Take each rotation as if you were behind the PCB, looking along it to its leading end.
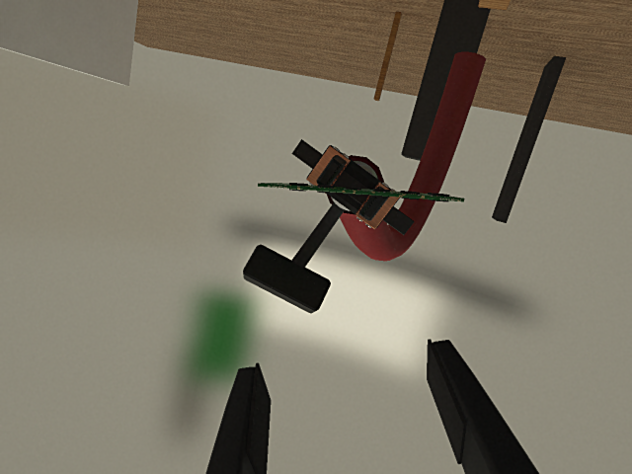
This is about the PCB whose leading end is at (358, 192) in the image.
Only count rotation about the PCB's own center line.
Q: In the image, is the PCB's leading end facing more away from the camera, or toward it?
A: Toward
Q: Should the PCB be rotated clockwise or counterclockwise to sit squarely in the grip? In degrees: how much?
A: Counterclockwise, 31.5°
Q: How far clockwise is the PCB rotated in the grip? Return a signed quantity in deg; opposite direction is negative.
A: 31.5
